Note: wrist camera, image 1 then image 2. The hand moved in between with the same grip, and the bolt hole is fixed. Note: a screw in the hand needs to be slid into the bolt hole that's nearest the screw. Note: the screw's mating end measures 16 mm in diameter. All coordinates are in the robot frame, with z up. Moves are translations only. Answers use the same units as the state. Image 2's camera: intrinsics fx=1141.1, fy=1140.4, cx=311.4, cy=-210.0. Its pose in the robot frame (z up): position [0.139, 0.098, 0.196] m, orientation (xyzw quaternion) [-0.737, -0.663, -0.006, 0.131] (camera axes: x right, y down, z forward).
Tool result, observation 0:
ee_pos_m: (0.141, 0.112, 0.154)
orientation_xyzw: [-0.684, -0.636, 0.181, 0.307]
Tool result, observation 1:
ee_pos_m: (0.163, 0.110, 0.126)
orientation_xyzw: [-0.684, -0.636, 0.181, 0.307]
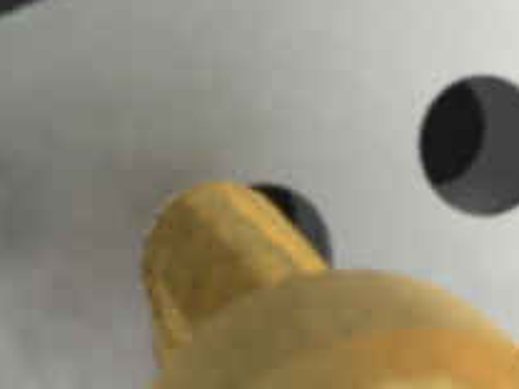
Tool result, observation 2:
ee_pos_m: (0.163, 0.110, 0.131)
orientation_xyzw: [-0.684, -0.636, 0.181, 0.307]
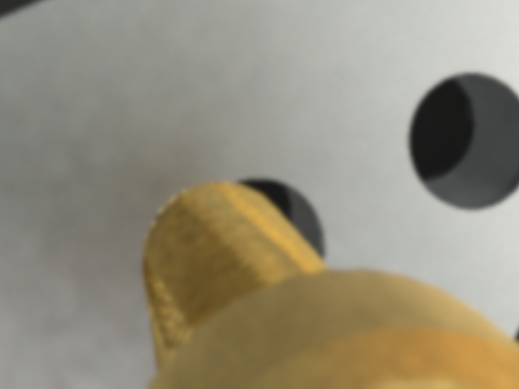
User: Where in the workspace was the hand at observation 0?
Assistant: (0.141, 0.112, 0.154)

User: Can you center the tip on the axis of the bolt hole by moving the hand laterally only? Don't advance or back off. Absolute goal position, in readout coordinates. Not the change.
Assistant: (0.168, 0.117, 0.131)

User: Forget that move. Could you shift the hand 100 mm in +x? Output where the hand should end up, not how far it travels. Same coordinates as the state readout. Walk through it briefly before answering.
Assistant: Now at (0.163, 0.110, 0.131)
Move by (0.100, 0.000, 0.000)
x: 0.163 + 0.100 = 0.263
y: 0.110 + 0.000 = 0.110
z: 0.131 + 0.000 = 0.131
Answer: (0.263, 0.110, 0.131)
